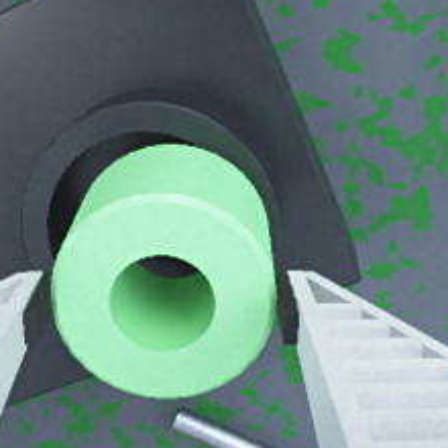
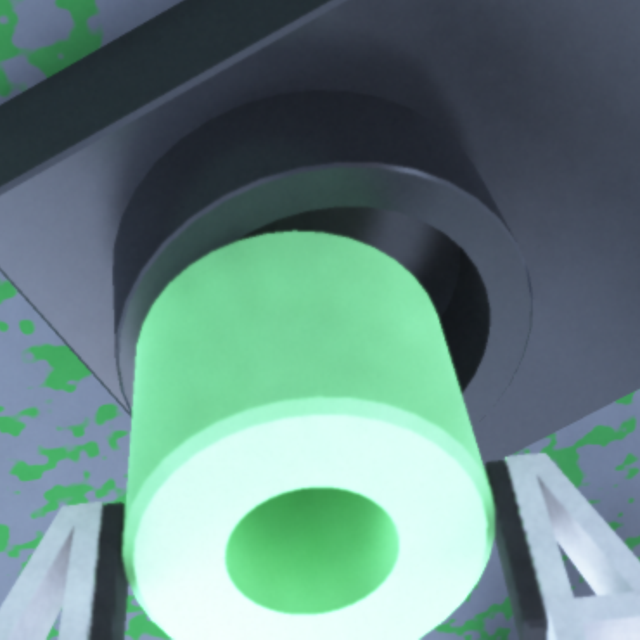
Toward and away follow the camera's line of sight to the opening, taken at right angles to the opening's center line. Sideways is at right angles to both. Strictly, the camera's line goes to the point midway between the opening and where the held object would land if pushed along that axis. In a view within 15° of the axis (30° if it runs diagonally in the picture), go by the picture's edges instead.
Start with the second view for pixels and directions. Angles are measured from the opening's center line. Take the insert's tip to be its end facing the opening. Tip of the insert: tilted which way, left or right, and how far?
3.9° to the right
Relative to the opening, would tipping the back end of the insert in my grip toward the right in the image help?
Yes
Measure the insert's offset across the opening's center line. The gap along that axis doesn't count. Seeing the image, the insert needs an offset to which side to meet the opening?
The right
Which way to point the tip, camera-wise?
Toward the camera.
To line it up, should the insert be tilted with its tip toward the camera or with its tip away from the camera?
Tilt it 3.3° with its tip toward the camera.
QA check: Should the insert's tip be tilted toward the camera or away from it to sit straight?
The tip should be tilted 3.3° toward the camera.
